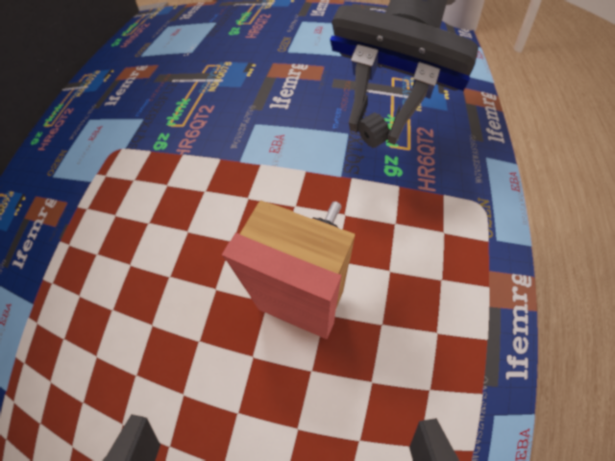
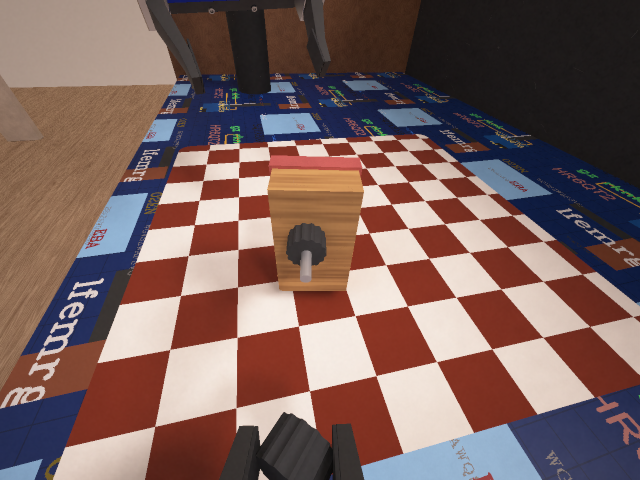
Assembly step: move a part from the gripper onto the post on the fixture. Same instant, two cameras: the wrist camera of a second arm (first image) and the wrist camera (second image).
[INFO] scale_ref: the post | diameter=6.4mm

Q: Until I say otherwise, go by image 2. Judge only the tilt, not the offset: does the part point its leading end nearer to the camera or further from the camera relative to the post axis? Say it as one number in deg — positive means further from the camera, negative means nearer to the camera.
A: 9
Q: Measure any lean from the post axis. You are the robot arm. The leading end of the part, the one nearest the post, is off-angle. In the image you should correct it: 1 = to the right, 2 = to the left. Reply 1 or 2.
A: 2
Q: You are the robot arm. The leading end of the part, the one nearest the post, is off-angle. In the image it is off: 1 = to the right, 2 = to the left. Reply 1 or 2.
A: 1
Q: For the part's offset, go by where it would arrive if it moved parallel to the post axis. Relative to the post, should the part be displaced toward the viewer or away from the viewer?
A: Toward the viewer
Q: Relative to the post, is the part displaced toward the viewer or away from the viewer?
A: Away from the viewer
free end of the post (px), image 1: [336, 205]
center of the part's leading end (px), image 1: [366, 134]
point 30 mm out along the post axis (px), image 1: [352, 171]
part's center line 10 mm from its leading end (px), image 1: [376, 128]
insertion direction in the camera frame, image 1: [-0.41, 0.80, -0.43]
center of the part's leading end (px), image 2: [307, 437]
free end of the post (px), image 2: [305, 279]
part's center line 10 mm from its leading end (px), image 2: [290, 468]
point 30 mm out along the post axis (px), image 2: [304, 331]
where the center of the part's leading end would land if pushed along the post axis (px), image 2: [309, 280]
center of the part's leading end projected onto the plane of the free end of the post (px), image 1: [333, 205]
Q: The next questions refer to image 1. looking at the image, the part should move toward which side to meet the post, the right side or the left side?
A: the right side
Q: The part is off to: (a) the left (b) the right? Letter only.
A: a
